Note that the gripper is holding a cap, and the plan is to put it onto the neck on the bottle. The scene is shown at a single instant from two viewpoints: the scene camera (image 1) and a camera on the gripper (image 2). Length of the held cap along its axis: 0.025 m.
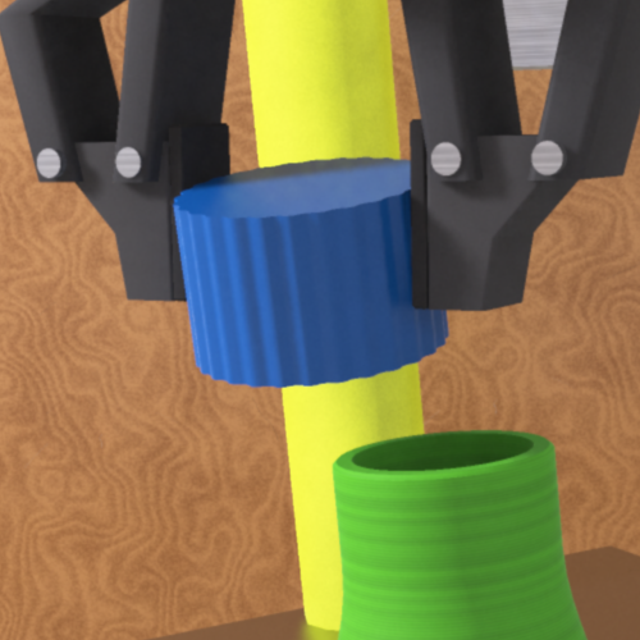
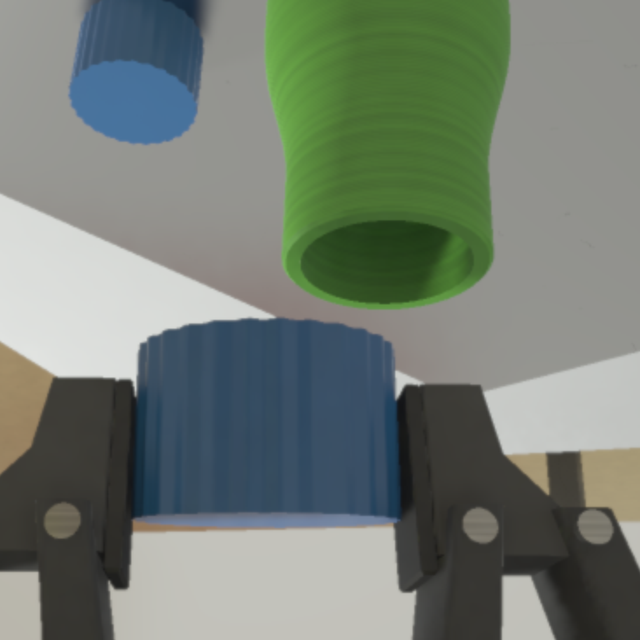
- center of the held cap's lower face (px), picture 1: (322,346)
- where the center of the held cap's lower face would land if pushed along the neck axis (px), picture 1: (332,451)

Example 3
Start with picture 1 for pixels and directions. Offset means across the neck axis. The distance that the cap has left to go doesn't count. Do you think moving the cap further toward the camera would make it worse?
No

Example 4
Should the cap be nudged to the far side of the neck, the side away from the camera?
No
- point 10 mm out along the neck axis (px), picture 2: (386,323)
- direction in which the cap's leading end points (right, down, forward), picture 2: [0.01, -0.97, 0.25]
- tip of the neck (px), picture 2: (385,265)
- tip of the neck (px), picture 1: (442,451)
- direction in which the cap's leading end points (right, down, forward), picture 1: [0.11, 0.95, 0.30]
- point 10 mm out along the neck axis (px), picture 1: (436,384)
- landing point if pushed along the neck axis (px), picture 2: (271,259)
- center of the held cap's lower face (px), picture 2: (265,354)
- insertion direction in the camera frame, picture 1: [0.10, 0.98, 0.15]

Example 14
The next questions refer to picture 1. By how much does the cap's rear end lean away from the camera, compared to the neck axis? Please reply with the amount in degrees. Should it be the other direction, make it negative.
-9.1

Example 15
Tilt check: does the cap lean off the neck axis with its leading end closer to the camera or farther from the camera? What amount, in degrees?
9.1° farther
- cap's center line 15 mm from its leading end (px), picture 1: (310,250)
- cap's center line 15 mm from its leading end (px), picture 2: (265,453)
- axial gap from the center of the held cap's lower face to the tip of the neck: 16.3 mm

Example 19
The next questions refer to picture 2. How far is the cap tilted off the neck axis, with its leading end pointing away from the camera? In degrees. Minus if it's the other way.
-8.8
